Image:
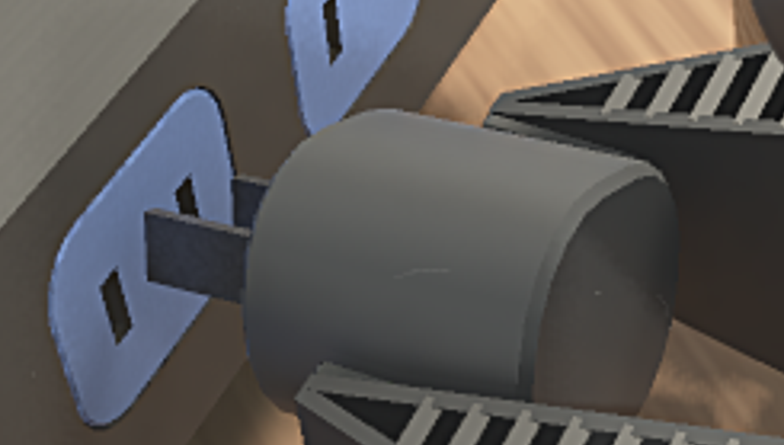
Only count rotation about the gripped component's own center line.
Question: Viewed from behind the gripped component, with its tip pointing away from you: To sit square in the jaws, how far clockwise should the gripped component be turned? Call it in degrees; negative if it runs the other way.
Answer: -25
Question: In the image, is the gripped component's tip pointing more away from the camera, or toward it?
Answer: Away
